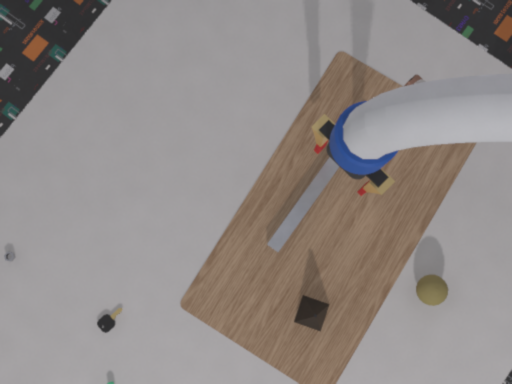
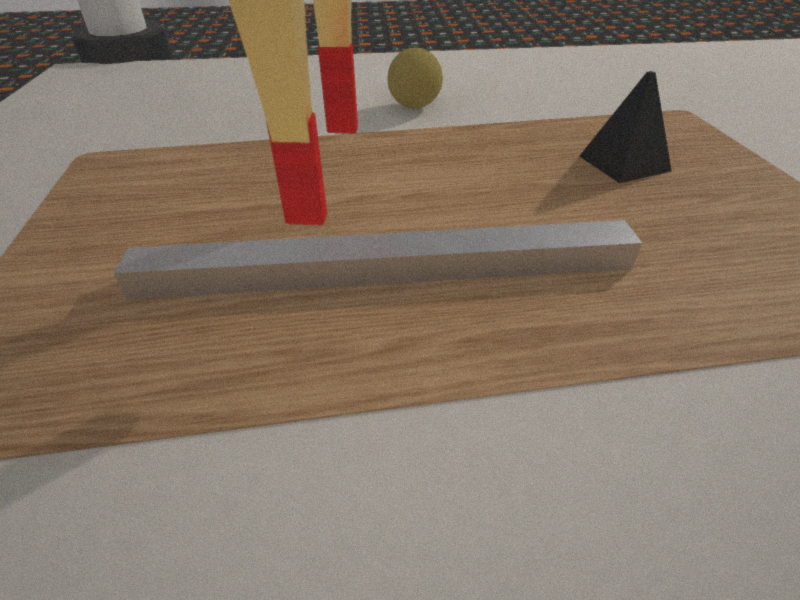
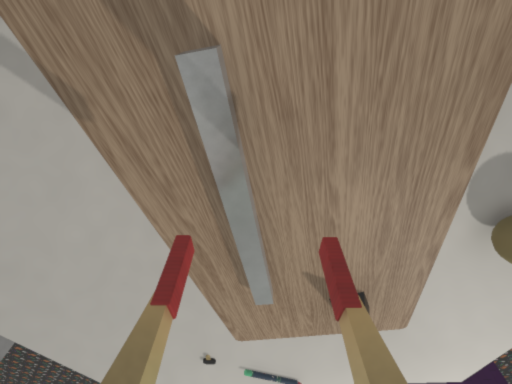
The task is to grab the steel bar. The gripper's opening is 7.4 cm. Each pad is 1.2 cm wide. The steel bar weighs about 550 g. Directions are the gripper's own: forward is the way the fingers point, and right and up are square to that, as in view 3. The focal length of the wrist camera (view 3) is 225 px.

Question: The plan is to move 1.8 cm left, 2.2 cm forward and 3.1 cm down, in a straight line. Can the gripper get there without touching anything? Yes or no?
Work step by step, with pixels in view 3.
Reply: Path of the gripper's tip: [256, 243] to [232, 247]
Height above the table: 4.8 cm to 2.6 cm
Nothing is in the way.
Answer: Yes
